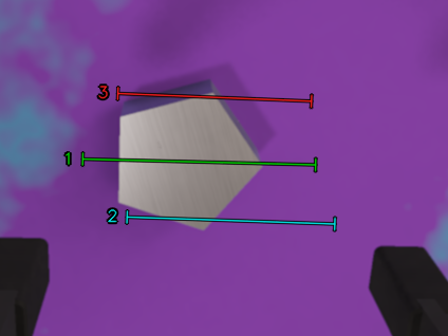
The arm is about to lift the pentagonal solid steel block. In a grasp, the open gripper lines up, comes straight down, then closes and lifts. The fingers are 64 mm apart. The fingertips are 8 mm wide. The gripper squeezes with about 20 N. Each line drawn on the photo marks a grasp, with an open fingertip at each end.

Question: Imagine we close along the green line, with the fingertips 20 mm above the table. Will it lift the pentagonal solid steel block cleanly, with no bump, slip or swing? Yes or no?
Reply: No
